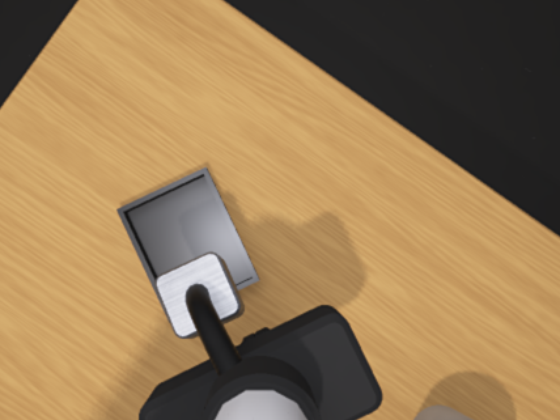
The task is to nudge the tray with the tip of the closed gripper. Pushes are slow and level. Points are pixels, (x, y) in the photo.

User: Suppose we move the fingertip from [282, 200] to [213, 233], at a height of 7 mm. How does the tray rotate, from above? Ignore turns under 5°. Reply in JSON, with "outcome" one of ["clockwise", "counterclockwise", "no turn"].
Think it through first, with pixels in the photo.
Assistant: In the photo, it goes mostly left.
The center of mass is at [189, 244].
The push's line passes through the center of mass.
Pushing left, through the center of mass, slides it with almost no turn.
Answer: {"outcome": "no turn"}
